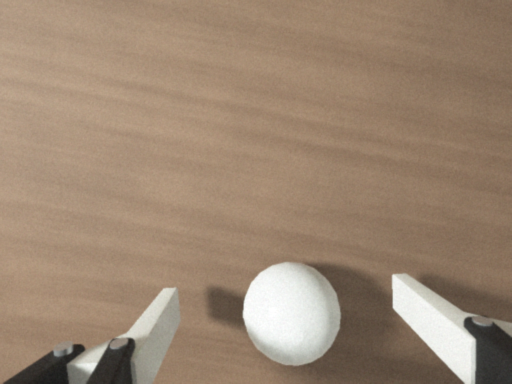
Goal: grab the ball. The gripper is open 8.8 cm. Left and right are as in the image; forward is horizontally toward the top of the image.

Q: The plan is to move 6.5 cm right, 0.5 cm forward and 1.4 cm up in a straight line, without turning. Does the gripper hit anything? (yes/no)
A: yes
